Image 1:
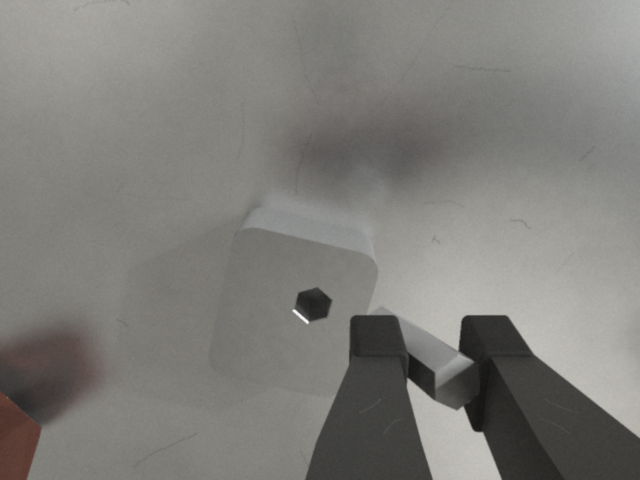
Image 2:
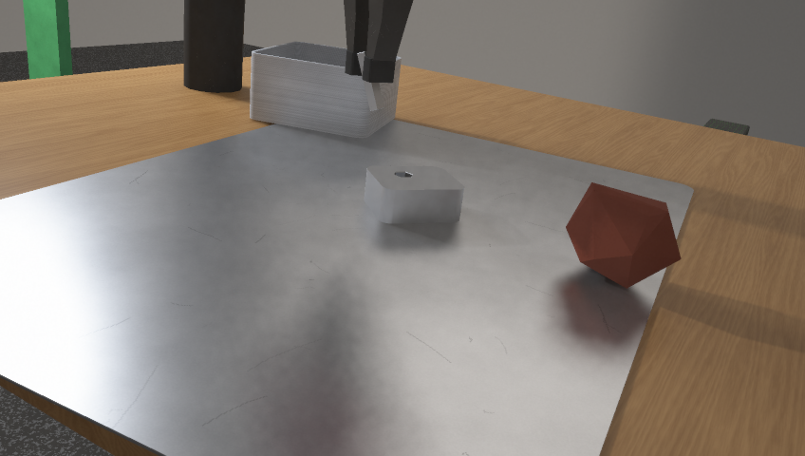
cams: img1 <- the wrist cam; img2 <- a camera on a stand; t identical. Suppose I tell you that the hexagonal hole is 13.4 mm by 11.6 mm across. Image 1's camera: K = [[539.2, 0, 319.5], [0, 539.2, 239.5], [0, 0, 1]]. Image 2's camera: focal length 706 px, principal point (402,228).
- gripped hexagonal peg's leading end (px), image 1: (381,326)
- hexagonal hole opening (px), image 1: (312,305)
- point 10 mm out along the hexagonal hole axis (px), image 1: (311,319)
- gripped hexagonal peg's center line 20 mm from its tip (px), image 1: (415,351)
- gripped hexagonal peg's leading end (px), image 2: (377,109)
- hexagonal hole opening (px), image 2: (403,174)
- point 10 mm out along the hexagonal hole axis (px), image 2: (405,160)
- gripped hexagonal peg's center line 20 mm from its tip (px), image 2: (370,79)
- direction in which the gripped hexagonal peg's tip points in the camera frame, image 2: [0.21, 0.95, 0.23]
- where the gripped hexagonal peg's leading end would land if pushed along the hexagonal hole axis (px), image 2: (371,167)
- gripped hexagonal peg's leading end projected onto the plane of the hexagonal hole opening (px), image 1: (370,267)

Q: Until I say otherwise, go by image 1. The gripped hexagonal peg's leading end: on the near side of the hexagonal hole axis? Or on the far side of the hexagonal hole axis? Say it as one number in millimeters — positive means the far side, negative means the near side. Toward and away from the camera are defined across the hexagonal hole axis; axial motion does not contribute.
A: -13.2

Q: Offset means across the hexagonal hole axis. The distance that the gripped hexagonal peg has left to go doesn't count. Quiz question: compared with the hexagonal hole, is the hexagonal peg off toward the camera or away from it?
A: Toward it

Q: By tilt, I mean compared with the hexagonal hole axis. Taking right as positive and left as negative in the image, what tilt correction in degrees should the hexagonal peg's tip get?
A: 17°

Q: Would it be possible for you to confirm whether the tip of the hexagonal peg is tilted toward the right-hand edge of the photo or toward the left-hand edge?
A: It is tilted toward the left-hand edge.

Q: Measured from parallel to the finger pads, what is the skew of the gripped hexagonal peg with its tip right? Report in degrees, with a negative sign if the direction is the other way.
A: -16

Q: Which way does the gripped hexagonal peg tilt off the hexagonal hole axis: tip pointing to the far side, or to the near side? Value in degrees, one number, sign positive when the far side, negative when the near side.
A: 11

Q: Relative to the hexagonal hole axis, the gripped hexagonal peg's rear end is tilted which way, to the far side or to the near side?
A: near side

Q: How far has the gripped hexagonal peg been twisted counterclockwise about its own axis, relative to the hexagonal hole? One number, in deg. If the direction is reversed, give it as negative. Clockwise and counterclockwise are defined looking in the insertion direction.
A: 14

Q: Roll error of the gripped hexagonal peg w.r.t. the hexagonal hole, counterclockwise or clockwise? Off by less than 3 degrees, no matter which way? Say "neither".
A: counterclockwise

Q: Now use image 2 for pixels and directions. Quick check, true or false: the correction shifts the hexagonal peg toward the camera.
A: True
